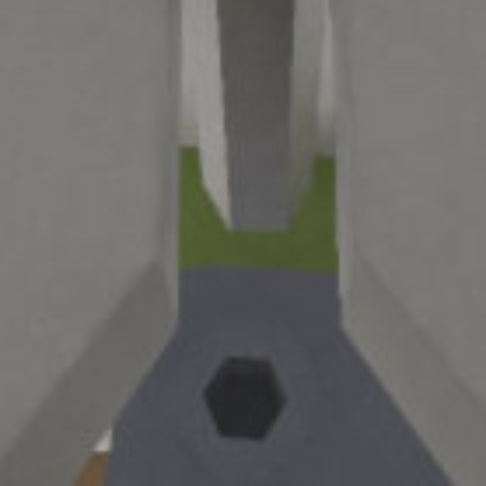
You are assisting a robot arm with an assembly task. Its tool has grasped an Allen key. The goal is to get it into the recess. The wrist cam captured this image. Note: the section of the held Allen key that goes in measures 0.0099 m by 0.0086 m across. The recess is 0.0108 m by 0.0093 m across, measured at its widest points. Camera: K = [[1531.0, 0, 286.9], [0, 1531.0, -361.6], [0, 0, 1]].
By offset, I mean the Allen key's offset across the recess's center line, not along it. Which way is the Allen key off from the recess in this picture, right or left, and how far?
Right, 2 mm

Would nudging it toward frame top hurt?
Yes

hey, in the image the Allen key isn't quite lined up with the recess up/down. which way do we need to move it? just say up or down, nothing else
down

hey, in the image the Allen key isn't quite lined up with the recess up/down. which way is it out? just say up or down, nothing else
up

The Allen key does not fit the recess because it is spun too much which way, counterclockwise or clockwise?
counterclockwise

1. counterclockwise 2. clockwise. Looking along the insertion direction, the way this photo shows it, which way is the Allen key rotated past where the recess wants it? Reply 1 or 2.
1

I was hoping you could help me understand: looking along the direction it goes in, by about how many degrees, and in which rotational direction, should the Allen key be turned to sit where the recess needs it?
5.1° clockwise
